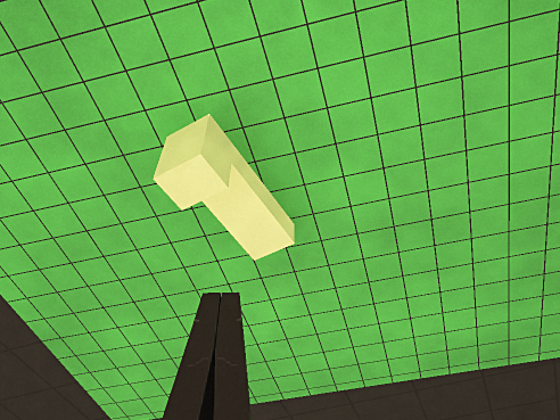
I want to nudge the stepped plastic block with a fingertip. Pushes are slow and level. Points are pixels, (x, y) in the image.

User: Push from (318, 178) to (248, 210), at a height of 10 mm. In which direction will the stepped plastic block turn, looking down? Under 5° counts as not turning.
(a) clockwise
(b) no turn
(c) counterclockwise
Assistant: a
